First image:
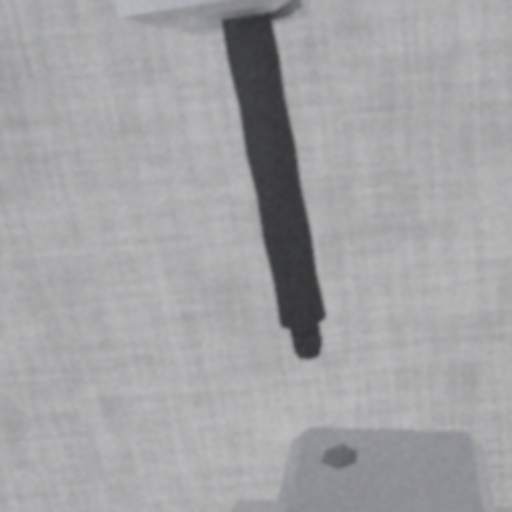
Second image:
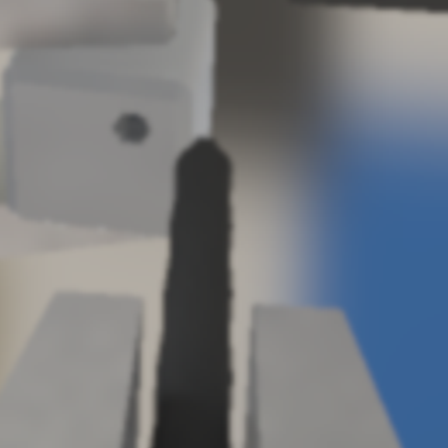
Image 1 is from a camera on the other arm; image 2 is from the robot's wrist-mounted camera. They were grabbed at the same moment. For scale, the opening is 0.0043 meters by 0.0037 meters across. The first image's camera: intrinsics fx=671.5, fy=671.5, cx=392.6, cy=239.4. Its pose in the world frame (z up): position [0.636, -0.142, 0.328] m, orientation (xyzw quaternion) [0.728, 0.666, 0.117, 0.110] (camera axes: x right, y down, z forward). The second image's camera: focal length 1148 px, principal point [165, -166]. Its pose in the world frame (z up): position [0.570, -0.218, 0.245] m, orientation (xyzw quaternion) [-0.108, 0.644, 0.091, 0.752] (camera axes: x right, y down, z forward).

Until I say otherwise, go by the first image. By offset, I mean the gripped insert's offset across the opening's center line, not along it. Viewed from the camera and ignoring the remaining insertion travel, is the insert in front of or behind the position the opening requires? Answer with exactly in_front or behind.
behind
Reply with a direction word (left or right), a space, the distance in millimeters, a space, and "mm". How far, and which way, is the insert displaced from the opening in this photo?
left 3 mm
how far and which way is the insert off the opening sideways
3 mm left
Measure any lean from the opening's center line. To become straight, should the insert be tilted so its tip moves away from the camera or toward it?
It should be tilted so its tip moves away from the camera.
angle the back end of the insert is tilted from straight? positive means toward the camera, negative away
-7°
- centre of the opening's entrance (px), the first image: [339, 455]
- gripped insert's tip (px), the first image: [310, 355]
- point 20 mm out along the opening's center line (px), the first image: [339, 286]
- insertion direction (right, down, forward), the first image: [-0.02, 0.95, 0.32]
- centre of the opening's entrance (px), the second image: [131, 128]
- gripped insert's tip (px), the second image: [205, 147]
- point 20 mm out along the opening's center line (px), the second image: [92, 256]
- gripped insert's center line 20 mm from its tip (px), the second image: [199, 260]
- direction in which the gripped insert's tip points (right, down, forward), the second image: [0.06, -0.22, 0.97]
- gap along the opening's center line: 7 mm
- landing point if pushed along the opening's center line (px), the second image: [213, 106]
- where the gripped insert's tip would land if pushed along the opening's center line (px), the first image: [311, 408]
